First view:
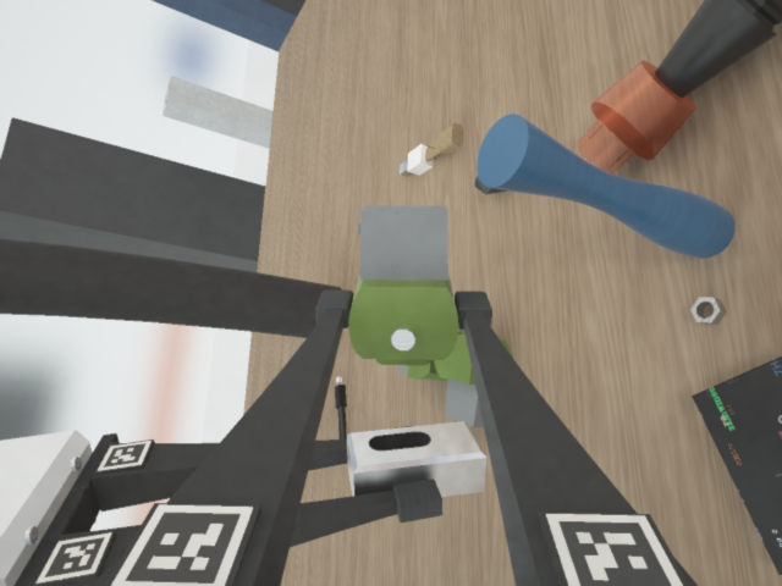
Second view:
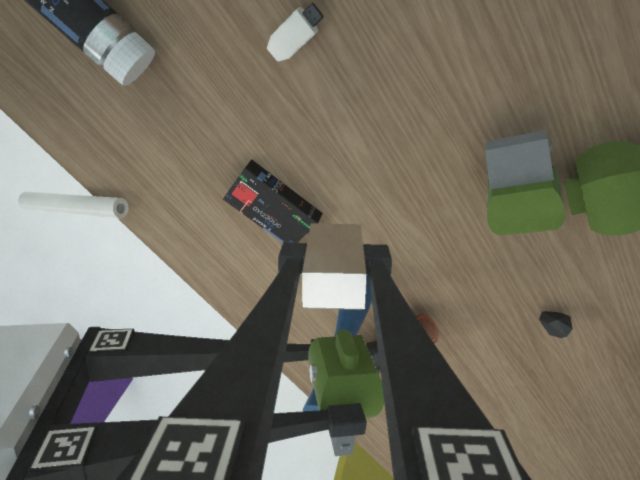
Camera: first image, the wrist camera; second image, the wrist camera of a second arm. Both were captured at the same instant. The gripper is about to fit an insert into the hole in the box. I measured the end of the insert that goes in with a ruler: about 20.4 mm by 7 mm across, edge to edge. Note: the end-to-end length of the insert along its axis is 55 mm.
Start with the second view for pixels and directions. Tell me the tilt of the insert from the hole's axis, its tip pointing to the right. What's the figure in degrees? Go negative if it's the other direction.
+3
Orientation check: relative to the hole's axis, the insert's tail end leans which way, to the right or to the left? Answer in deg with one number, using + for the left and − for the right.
+3
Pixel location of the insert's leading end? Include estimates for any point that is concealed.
[347, 342]
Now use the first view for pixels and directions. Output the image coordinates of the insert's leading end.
[403, 360]
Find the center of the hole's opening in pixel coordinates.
[399, 441]
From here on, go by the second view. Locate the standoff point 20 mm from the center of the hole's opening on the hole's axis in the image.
[337, 326]
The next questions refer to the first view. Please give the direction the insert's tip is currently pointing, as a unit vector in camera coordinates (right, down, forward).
[0.00, 0.93, 0.37]
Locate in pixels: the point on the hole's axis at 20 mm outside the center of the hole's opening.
[400, 392]
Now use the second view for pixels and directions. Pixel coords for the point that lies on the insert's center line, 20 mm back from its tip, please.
[343, 377]
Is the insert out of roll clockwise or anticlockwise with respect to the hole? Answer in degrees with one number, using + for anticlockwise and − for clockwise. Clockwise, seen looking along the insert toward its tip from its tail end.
-12
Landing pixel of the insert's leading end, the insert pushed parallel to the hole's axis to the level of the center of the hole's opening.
[349, 283]
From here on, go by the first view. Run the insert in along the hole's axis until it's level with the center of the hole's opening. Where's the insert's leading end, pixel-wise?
[402, 433]
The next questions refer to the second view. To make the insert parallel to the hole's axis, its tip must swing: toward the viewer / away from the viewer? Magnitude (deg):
1° toward
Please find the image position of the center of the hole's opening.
[338, 286]
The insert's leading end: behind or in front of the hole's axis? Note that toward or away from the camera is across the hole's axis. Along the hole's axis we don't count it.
Behind
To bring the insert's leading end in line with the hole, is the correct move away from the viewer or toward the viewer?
Toward
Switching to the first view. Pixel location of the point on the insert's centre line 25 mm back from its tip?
[403, 295]
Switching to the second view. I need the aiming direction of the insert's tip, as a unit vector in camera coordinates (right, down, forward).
[0.06, -0.91, -0.40]
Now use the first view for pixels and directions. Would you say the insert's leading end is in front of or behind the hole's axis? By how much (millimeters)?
4.9 mm behind
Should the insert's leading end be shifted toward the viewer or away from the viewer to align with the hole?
Toward
